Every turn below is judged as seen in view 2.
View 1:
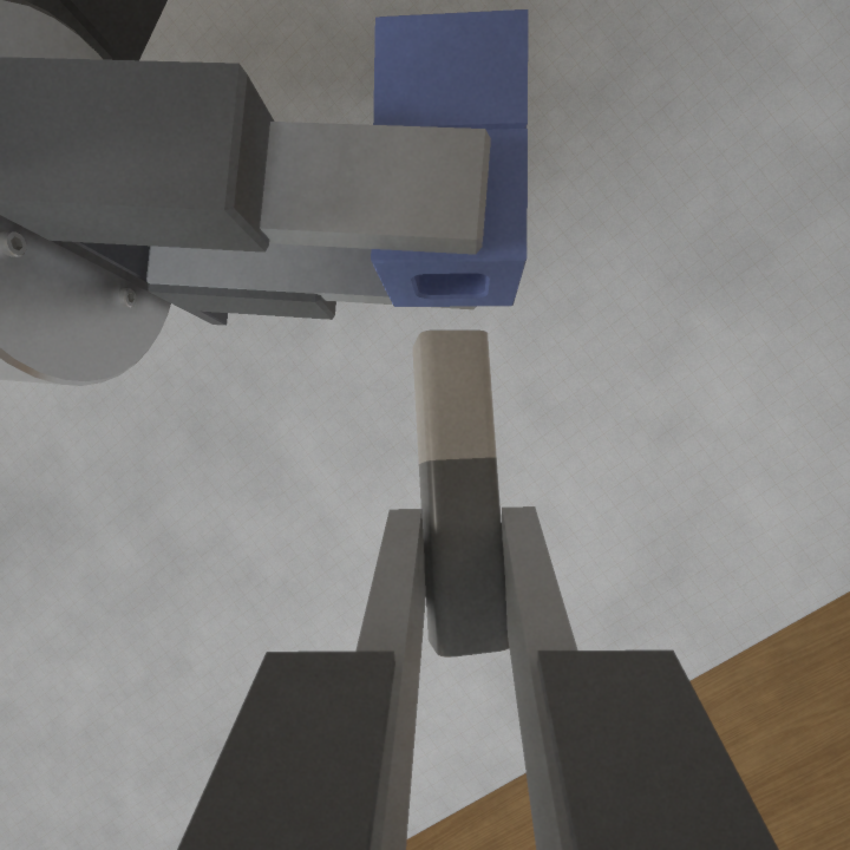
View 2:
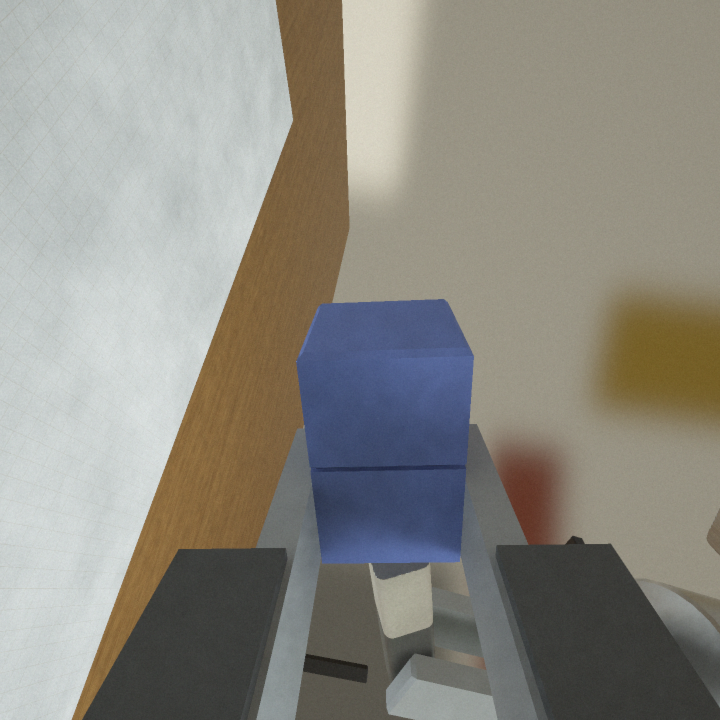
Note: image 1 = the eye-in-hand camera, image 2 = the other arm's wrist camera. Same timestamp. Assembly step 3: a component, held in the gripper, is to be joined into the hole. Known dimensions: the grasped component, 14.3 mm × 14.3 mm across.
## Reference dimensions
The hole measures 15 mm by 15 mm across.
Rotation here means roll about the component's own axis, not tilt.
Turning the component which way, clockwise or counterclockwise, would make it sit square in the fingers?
clockwise
